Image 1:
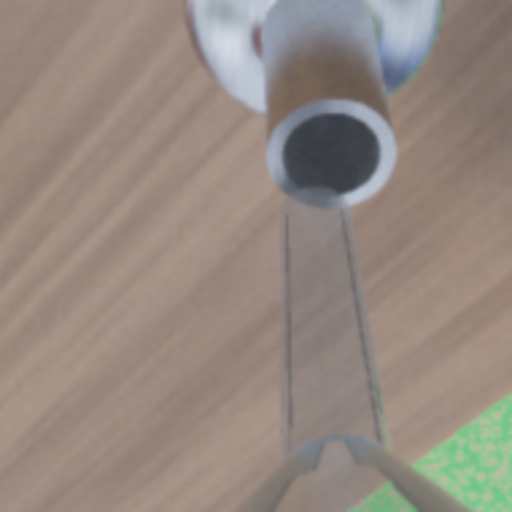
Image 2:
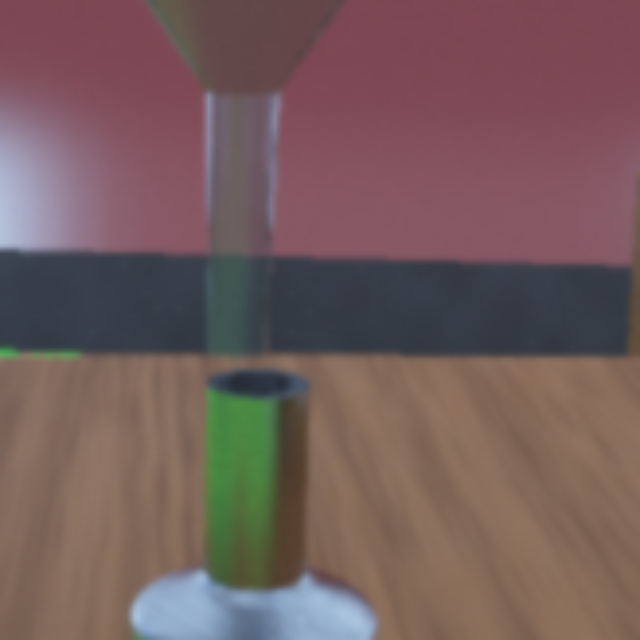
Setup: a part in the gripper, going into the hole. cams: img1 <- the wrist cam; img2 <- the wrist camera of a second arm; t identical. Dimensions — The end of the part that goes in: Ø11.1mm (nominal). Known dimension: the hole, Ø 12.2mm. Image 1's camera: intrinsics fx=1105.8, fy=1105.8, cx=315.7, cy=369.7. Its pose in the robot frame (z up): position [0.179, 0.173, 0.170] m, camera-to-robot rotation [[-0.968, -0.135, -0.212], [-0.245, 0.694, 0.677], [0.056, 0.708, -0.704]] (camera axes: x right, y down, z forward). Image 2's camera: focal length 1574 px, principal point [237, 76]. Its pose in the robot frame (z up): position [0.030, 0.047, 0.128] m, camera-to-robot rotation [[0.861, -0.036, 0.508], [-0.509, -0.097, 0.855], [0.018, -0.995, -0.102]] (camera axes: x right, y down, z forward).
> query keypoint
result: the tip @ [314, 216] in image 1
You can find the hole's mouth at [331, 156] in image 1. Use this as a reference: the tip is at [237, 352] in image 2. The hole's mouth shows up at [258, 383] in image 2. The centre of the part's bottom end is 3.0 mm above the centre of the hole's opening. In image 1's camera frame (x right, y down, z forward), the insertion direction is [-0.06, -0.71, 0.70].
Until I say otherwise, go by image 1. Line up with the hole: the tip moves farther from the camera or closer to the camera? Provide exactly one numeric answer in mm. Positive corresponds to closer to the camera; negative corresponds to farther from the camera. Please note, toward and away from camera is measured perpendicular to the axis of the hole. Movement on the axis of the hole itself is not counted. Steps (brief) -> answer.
Image 1: tip at [314, 216], hole at [331, 156]
Image 2: tip at [237, 352], hole at [258, 383]
Let g be the gap along the axis, d the offset away from image 1's camera, and s the offset to the right in image 1
s ≈ -2.8 mm
In image 1 it looks 7.0 mm out along the axis: 0.56 g + 0.83 d + 0.02 s = 7.0
In image 2 it looks 4.7 mm out along the axis: 0.96 g + 0.18 d - 0.23 s = 4.7
Solving: g = 3.0 mm, d = 6.5 mm
=> 6.5
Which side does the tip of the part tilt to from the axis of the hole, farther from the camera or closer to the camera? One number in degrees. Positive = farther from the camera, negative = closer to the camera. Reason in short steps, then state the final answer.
If it were straight, the part would be seen about 37° from end-on
It's seen about 37° from end-on
Its tail end leans 37 - 37 = 0°
=> 0
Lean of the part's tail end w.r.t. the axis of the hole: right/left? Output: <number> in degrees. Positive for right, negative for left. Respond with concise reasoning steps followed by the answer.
Tip at [314, 216]
30 mm back along its center line: [330, 390]
If it were straight, that would be at [330, 390]
The difference has a component of 0.0 px left
At about 9.52 px/mm, that's 0.0 / 9.52 = 0.0 mm
Its tail end leans asin(0.0 / 30) = 0° that way
=> 0
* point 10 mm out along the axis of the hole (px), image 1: [337, 205]
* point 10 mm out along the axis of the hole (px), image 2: [259, 318]
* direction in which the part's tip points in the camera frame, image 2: [-0.02, 0.99, 0.10]
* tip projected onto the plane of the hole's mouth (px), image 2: [237, 370]
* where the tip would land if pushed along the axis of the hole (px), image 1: [313, 201]
